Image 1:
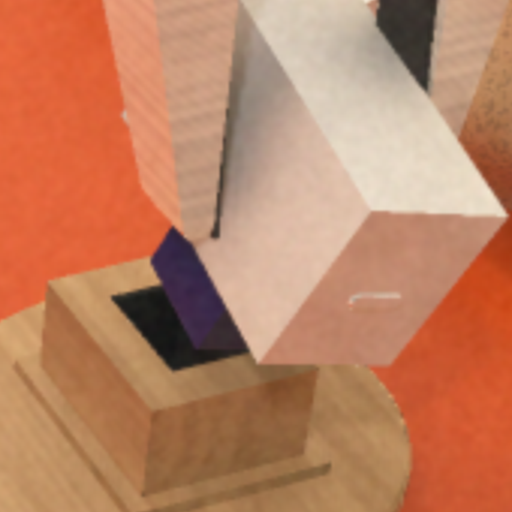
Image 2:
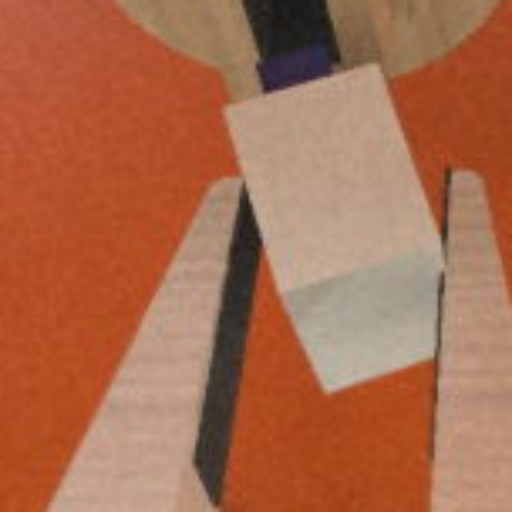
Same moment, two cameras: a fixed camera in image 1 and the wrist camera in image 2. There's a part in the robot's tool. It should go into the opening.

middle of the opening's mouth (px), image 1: (179, 323)
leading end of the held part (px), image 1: (202, 306)
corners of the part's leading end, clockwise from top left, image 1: (150, 264), (208, 265), (254, 349), (195, 349)
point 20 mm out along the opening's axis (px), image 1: (200, 160)
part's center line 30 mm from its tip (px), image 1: (355, 86)
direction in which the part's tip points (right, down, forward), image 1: [-0.31, 0.67, 0.68]
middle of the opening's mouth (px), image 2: (291, 26)
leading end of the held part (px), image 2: (296, 79)
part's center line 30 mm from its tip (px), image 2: (377, 322)
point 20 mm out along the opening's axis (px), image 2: (279, 168)
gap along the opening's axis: 4.7 mm
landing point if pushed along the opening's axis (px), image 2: (299, 48)
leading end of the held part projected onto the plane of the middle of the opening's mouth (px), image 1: (197, 343)
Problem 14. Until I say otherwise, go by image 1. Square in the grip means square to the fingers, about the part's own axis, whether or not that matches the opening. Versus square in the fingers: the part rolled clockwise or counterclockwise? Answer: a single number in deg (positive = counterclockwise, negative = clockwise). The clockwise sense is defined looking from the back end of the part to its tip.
-3
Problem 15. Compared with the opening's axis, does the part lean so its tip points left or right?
left
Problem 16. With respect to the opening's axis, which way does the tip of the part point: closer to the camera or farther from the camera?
farther
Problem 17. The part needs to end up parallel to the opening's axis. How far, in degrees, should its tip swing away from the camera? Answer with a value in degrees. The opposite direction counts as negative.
-3
